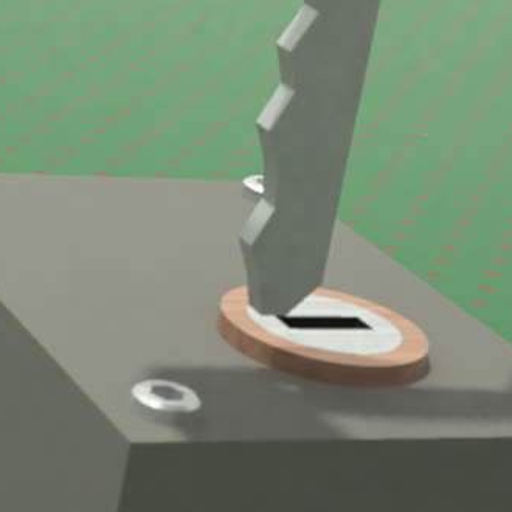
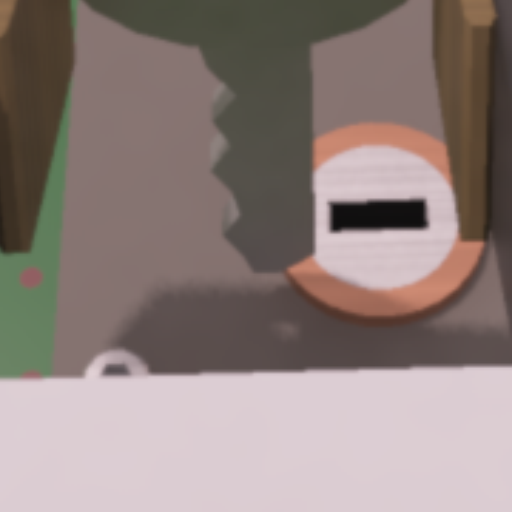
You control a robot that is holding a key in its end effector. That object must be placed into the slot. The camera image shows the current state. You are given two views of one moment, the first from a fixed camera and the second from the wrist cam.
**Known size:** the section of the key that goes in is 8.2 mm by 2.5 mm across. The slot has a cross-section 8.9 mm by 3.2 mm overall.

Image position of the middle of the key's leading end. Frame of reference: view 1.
(267,309)

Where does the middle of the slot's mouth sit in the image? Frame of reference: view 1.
(324,323)

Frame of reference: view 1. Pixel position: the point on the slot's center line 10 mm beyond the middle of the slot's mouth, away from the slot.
(347,221)

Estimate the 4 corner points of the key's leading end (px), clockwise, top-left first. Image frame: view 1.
(248,304), (273,304), (286,315), (260,315)

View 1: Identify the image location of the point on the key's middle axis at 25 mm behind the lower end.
(321,34)

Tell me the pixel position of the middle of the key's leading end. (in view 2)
(267,259)

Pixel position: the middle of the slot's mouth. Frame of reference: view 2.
(378,215)

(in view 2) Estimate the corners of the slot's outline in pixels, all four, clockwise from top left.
(327,201), (426,198), (429,229), (329,233)

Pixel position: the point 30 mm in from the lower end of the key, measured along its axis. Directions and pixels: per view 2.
(254,58)

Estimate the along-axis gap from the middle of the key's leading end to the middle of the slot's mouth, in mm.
3.7 mm

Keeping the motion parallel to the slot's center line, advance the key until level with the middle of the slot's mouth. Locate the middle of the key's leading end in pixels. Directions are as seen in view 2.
(268,279)

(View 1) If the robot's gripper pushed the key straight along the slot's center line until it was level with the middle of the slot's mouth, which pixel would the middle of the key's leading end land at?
(258,348)

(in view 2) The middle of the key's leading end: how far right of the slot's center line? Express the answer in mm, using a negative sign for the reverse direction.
-9.5

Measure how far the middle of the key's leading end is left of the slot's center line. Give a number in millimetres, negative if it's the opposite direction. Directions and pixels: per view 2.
9.5

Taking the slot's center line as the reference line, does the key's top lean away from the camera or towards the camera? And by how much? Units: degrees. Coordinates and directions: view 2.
0°

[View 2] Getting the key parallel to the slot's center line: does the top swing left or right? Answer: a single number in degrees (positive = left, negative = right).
-1

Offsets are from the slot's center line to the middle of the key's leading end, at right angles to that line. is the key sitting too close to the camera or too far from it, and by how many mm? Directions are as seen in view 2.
too close to the camera, 6.4 mm

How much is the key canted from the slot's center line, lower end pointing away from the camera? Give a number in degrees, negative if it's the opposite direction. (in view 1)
1

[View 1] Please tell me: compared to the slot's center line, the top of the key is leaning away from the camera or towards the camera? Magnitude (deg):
Towards, 1°

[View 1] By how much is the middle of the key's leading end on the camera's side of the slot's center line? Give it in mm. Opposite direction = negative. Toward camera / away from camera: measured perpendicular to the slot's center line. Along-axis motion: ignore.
10.3

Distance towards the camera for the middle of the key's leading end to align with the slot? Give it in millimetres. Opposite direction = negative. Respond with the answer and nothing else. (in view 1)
-10.3
